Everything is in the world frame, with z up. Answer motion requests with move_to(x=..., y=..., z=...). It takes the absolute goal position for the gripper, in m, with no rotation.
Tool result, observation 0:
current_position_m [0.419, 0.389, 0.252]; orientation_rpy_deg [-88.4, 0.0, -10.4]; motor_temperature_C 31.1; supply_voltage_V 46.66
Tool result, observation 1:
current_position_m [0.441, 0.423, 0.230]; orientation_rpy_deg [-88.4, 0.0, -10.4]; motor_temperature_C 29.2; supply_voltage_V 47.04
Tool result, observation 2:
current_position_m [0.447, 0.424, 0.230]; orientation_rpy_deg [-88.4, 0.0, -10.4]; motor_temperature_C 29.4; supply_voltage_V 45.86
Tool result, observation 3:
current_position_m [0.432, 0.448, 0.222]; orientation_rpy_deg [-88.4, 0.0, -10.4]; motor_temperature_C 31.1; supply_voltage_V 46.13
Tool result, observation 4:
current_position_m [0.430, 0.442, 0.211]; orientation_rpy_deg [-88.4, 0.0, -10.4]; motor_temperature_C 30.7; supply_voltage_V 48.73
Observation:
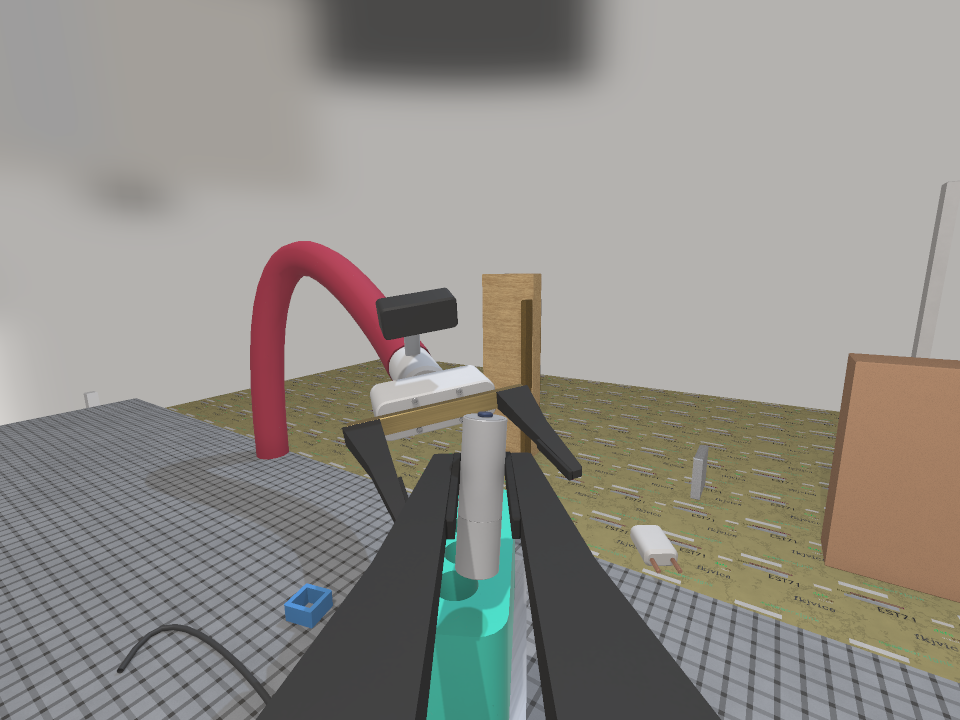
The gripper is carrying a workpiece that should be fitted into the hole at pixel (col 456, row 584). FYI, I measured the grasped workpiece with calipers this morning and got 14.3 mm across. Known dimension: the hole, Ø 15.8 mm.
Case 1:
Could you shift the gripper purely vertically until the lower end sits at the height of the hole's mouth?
move_to(x=0.430, y=0.442, z=0.197)

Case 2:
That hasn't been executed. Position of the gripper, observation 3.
[0.432, 0.448, 0.222]

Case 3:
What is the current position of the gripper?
[0.430, 0.442, 0.211]

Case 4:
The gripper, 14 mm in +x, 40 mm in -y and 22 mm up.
move_to(x=0.444, y=0.402, z=0.233)
